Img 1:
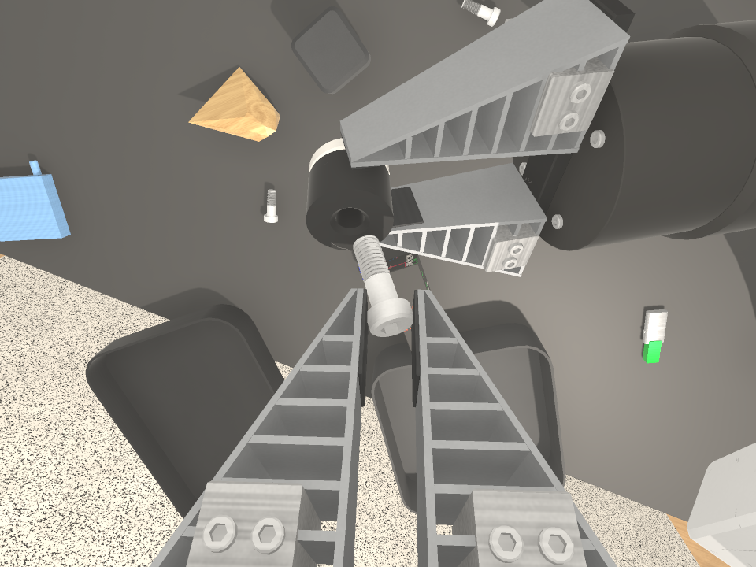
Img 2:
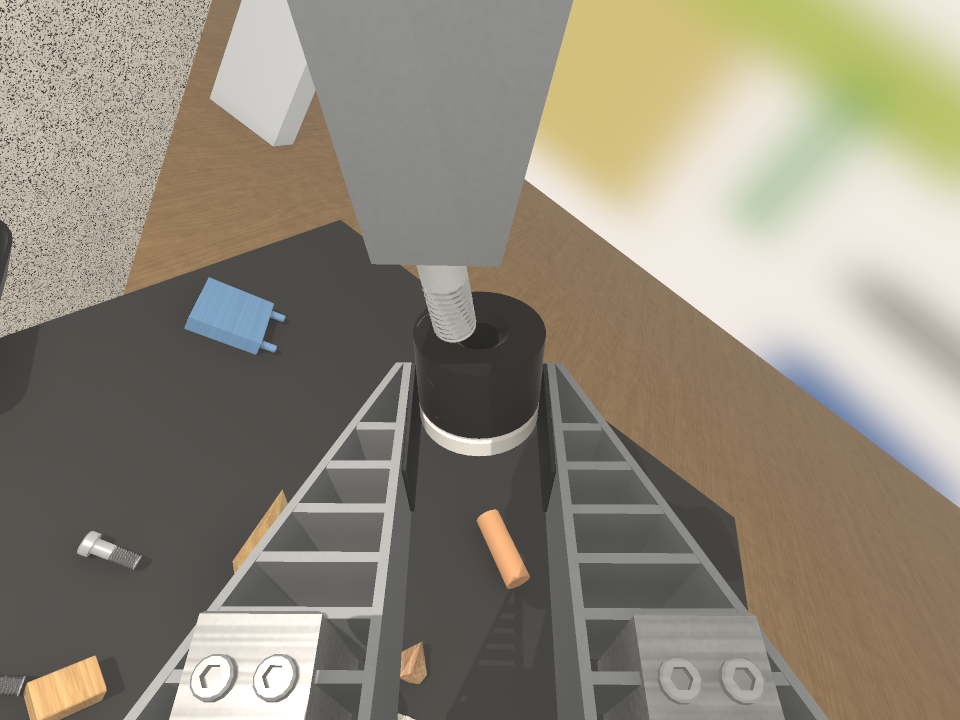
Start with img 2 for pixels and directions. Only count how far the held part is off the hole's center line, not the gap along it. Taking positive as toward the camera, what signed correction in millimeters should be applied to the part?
-4.3 mm
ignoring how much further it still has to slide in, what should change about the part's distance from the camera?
make it farther
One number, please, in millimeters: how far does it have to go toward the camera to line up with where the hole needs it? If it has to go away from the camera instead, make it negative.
-4.3 mm
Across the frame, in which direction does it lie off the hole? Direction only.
left
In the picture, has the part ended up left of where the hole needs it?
Yes
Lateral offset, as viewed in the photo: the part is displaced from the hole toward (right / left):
Left
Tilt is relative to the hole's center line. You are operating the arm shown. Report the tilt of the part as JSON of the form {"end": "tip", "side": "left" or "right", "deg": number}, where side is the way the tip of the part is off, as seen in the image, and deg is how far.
{"end": "tip", "side": "right", "deg": 6}
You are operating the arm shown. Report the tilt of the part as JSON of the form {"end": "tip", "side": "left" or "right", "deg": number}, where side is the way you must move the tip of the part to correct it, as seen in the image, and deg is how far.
{"end": "tip", "side": "left", "deg": 6}
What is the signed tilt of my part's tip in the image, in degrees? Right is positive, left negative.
6°
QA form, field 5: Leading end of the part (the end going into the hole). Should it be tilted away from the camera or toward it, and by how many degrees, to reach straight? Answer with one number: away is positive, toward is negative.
-13°
